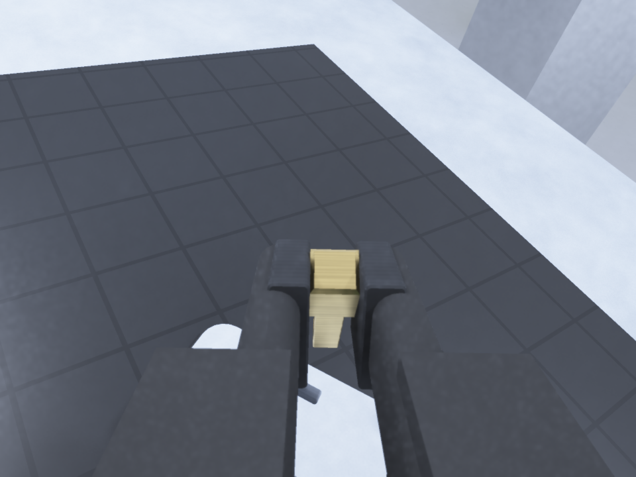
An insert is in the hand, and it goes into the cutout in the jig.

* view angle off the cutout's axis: 29°
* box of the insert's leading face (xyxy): [312, 332, 338, 347]
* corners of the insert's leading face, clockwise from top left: [312, 332], [338, 332], [338, 347], [312, 347]
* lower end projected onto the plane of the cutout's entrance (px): [308, 382]
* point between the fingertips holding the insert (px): [331, 286]

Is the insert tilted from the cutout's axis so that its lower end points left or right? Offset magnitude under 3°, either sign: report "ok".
right

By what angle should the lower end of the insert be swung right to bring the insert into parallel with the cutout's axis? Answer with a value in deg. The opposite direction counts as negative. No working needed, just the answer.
-4
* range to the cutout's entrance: 18.9 cm
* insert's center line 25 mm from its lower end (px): [329, 312]
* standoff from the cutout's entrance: 29.0 mm
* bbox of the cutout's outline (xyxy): [292, 379, 322, 405]

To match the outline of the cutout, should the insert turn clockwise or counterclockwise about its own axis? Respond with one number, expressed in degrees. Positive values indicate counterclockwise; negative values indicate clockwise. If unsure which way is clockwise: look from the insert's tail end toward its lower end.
-26

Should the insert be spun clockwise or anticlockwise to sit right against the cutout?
clockwise

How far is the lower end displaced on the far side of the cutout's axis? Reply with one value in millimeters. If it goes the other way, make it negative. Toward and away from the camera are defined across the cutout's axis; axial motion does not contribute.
+3.4

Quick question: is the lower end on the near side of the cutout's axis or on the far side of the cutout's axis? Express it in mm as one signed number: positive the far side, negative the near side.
+3.4

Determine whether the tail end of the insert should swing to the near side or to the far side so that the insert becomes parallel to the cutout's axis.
far side

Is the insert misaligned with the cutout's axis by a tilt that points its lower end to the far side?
yes
